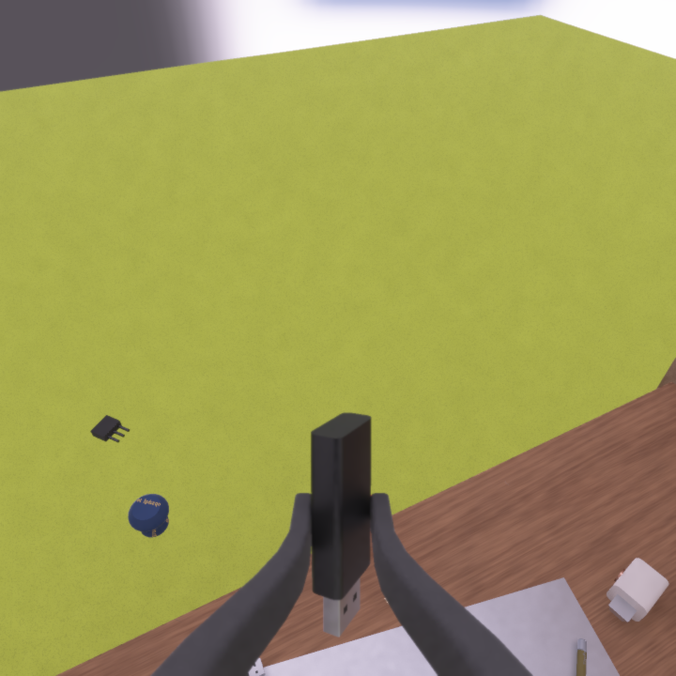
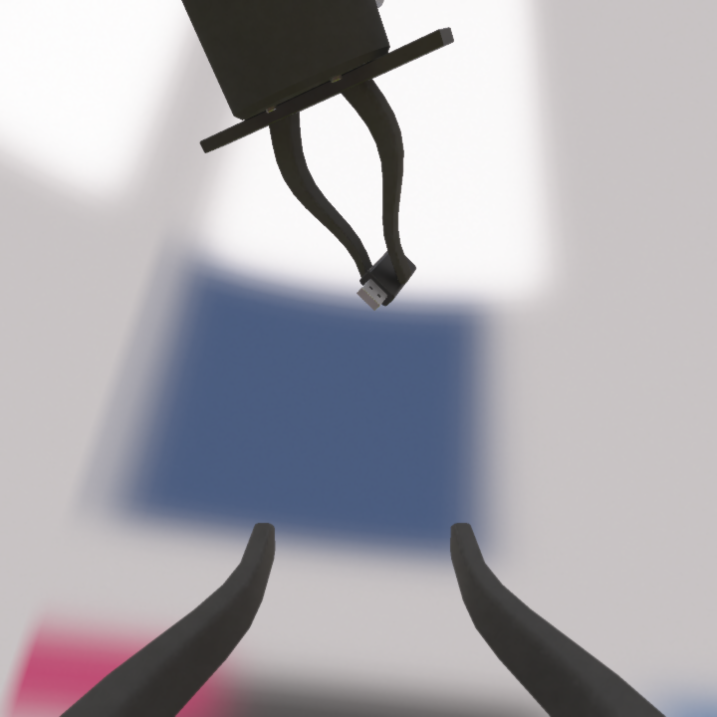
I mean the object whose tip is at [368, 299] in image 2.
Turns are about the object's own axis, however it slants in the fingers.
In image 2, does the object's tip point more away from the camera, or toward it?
Toward
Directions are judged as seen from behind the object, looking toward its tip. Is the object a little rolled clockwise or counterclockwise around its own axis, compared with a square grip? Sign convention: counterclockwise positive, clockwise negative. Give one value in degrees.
-27.4
